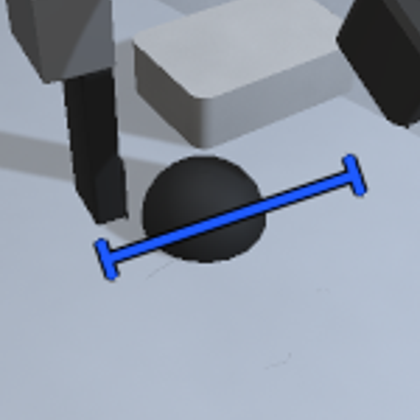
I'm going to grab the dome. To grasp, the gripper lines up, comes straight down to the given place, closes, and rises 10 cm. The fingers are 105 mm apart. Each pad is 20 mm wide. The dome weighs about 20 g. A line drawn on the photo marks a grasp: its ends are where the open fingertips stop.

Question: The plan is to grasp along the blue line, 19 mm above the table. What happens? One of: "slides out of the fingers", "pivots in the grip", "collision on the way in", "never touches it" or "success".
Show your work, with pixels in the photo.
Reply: Open fingertips: (106, 259) and (354, 175)
Way in: clear.
The fingers overlap it by 3 mm from their tips.
They meet a corner or a slope.
That's too steep for friction to hold.
Answer: slides out of the fingers
